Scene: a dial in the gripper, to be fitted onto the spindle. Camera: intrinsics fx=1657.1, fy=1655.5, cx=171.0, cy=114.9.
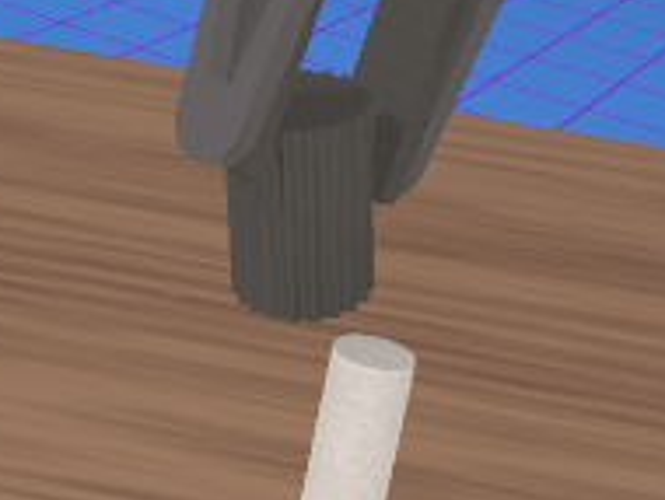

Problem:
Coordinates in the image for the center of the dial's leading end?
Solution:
[302, 284]

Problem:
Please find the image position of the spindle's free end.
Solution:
[374, 352]

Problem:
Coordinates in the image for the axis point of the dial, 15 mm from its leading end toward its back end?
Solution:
[298, 153]

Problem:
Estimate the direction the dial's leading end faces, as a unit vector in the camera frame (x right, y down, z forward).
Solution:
[0.06, 0.90, 0.42]

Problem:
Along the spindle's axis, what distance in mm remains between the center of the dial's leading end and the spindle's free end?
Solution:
2.1 mm

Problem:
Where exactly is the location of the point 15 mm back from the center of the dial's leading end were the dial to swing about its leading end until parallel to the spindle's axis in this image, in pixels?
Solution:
[329, 146]

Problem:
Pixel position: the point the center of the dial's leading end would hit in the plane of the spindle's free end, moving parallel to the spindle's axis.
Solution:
[299, 303]

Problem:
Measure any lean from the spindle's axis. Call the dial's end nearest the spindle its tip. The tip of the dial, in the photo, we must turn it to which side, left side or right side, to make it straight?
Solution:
left

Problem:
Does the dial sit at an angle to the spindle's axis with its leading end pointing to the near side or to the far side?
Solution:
Far side

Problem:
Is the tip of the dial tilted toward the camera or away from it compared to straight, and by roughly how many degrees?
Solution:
Away from the camera, 12°

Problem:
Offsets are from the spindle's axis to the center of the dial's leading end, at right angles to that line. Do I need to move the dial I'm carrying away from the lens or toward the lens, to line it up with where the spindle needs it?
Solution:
I need to move it toward the lens.

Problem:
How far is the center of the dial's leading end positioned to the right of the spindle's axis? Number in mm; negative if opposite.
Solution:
-8.3
